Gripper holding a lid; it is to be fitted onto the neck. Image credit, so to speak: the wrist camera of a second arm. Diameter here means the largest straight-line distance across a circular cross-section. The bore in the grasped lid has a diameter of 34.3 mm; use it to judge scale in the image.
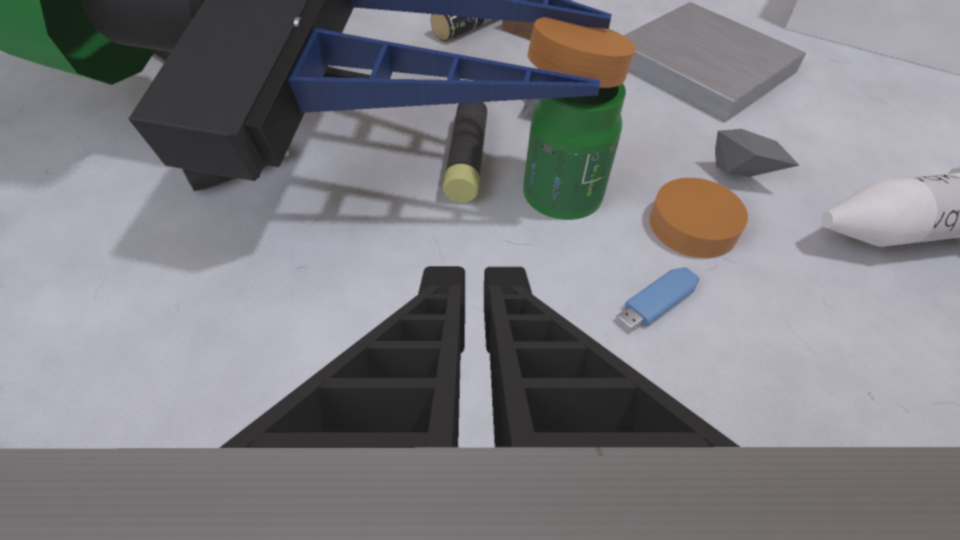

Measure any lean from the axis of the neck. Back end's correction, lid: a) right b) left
b
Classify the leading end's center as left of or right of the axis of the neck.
Left
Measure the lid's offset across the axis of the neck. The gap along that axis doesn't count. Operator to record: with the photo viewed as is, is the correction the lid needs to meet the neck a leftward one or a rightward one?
Rightward
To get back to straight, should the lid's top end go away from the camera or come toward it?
Toward
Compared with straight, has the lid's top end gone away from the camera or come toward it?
Away
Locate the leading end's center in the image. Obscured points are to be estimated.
(576, 66)
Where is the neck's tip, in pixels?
(583, 84)
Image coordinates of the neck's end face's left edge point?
(543, 79)
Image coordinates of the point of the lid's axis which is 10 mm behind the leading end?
(584, 40)
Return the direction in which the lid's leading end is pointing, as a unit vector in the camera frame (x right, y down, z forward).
[-0.19, 0.75, 0.63]
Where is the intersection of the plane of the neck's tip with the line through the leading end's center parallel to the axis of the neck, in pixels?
(573, 82)
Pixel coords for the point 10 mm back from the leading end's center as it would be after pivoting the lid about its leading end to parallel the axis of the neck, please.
(580, 41)
